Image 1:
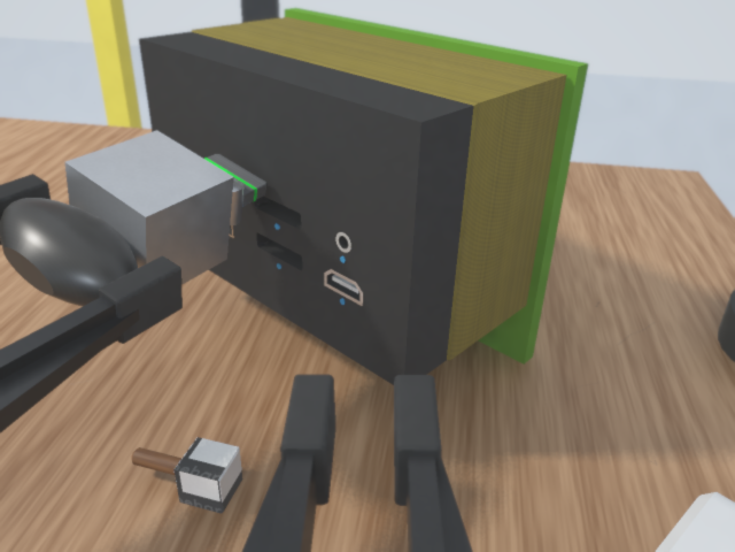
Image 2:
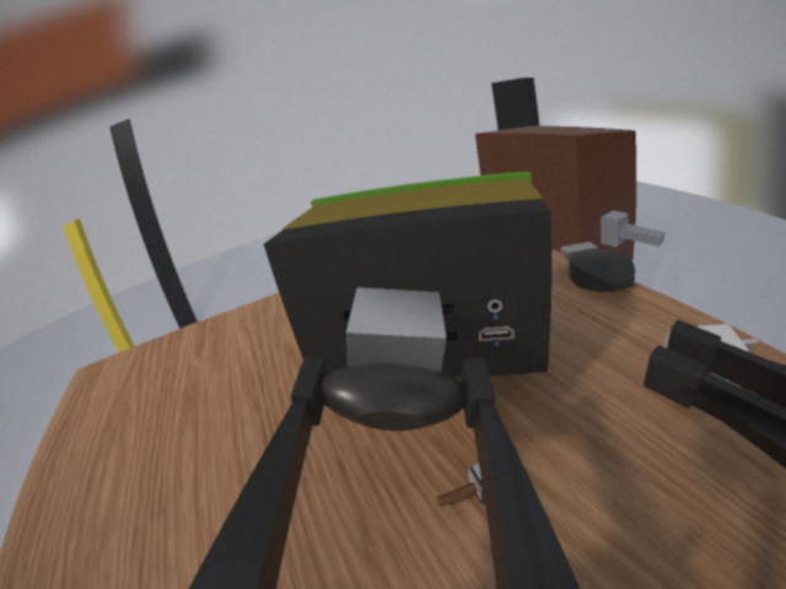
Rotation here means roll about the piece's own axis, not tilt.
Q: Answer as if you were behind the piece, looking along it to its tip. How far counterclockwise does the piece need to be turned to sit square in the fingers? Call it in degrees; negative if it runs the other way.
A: 4
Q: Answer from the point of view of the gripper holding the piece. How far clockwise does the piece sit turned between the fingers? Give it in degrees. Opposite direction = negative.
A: 4
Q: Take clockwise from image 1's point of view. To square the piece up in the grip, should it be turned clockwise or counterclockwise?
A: counterclockwise
